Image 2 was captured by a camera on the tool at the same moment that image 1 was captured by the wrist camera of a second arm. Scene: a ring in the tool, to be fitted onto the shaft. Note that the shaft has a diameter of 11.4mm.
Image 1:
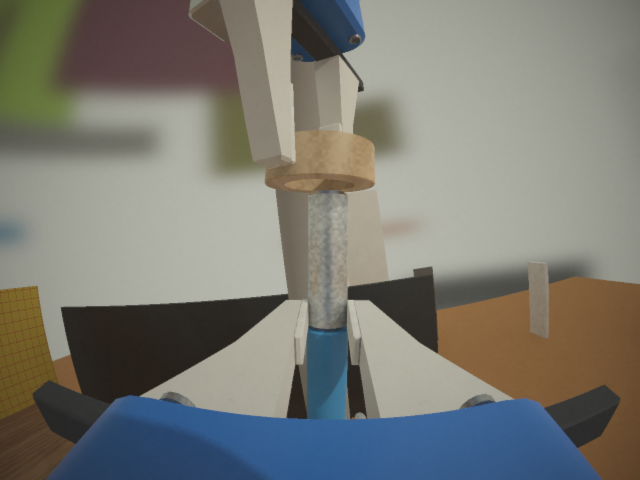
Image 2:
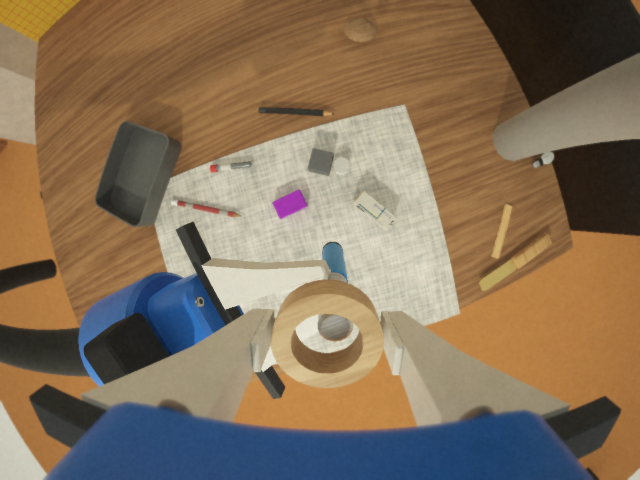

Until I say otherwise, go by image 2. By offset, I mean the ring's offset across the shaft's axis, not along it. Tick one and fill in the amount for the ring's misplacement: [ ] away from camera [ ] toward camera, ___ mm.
Toward camera, 2 mm

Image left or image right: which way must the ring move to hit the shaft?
Image right

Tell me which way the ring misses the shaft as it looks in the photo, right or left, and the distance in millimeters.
Left, 2 millimeters
